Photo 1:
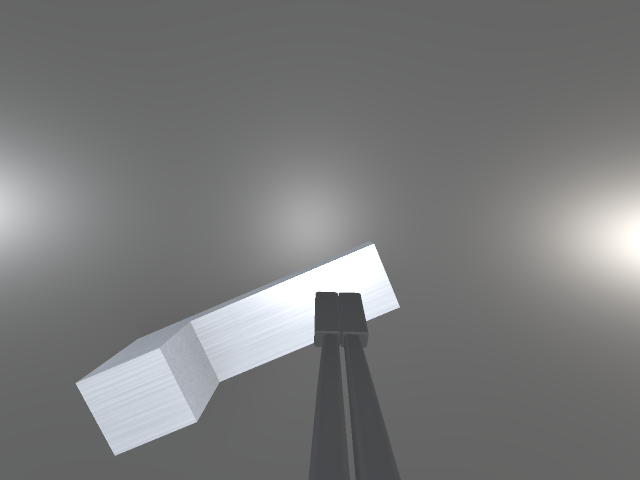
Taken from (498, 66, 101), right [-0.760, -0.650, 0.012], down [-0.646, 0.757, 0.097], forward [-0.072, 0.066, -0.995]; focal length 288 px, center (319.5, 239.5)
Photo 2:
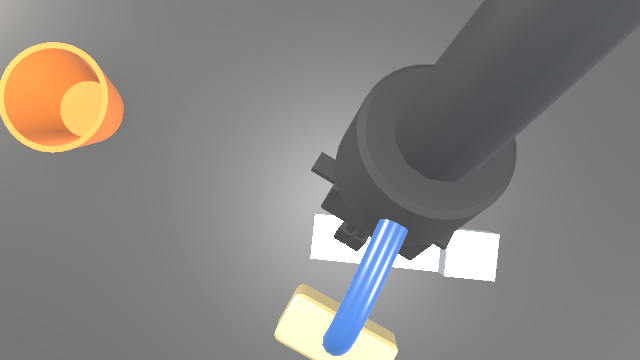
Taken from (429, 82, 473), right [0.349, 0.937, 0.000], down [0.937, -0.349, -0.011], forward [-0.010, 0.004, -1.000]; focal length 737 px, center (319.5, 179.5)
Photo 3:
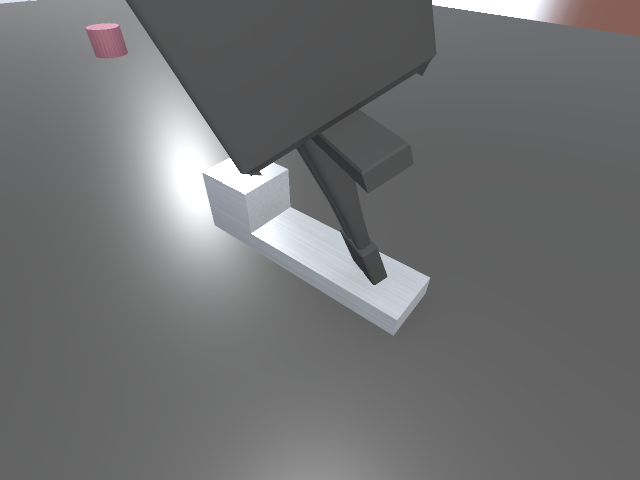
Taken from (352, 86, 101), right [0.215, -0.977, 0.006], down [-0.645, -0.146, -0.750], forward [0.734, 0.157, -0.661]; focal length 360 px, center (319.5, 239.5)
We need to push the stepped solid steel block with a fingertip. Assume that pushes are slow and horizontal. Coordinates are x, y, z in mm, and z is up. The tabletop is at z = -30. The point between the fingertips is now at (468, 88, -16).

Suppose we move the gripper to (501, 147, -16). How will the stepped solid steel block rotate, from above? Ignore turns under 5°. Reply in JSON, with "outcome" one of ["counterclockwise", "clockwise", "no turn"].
{"outcome": "no turn"}

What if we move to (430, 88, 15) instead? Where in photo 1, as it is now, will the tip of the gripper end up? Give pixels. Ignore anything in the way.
(433, 402)
